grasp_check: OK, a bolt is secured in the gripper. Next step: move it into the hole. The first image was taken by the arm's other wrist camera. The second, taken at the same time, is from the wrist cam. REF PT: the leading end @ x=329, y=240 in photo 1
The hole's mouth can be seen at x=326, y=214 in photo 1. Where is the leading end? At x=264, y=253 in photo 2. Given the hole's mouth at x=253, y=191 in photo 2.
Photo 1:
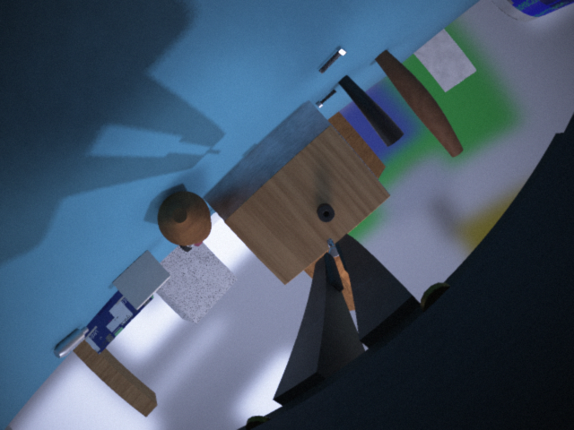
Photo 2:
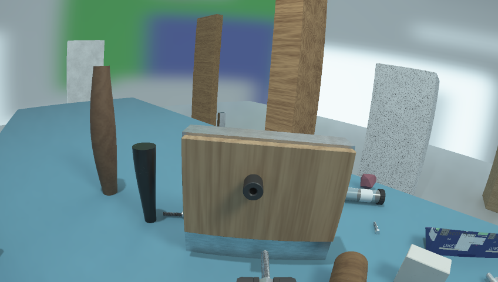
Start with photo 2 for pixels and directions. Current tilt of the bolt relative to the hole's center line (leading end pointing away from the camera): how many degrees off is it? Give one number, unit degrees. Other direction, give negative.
0
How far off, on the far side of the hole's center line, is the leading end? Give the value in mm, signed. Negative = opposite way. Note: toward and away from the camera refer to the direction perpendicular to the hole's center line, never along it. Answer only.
0
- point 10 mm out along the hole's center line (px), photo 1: x=328, y=217
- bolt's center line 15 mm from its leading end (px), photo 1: x=333, y=250
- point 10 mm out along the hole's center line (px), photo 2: x=252, y=200
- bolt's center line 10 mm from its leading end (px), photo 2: x=265, y=270
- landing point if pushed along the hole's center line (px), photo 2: x=262, y=192
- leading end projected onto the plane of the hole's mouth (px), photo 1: x=320, y=219
